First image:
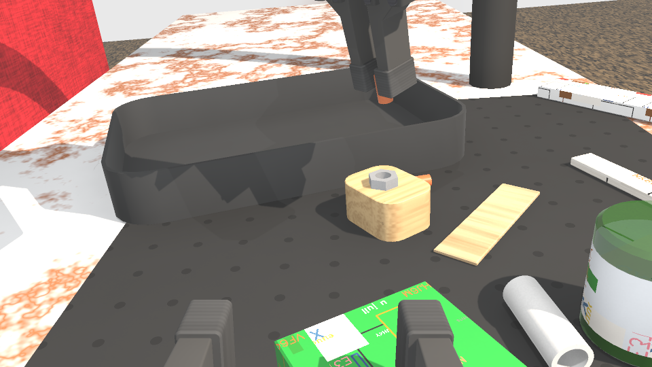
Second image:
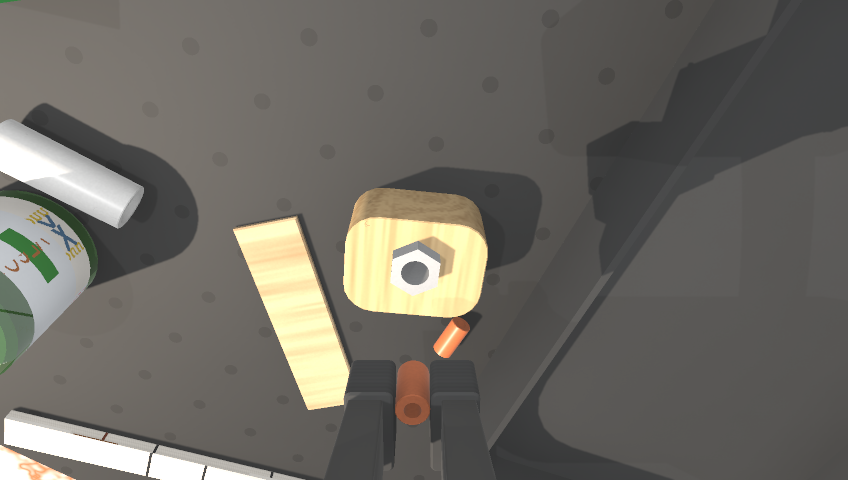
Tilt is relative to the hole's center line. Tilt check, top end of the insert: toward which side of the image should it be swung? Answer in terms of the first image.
Right

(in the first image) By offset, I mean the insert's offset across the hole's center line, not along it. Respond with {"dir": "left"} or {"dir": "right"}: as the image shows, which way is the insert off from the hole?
{"dir": "right"}

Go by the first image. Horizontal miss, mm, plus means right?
2.5 mm

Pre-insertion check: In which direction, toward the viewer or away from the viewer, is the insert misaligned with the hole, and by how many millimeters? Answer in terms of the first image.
Away from the viewer, 2.5 mm

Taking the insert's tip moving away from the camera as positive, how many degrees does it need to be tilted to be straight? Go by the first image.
-8°
